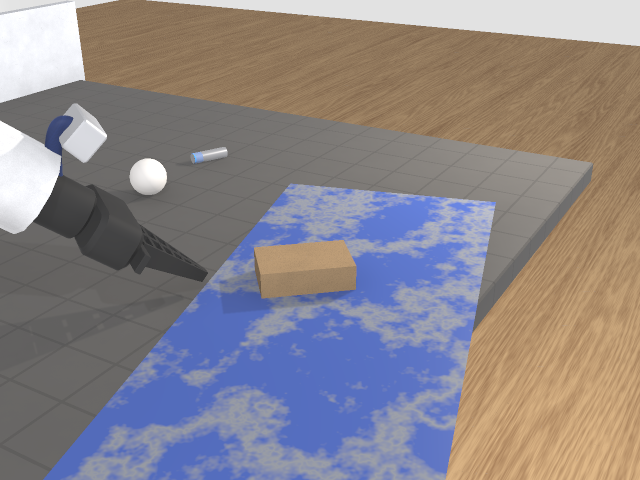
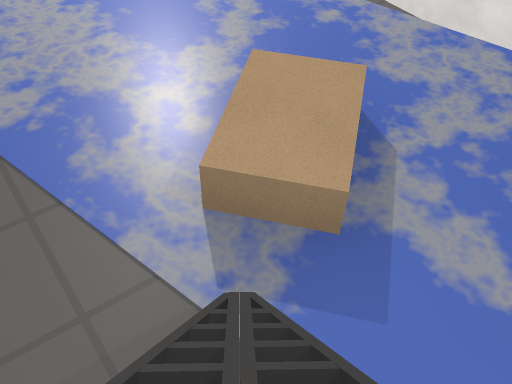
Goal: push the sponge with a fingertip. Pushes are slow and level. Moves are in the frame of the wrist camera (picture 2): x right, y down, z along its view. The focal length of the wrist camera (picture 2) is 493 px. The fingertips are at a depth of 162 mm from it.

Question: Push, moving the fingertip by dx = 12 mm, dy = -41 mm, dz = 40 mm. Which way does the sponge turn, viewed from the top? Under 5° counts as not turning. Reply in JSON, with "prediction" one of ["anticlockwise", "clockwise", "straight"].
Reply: {"prediction": "straight"}

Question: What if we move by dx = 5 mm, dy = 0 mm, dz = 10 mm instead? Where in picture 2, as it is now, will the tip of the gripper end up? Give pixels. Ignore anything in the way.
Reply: [254, 301]
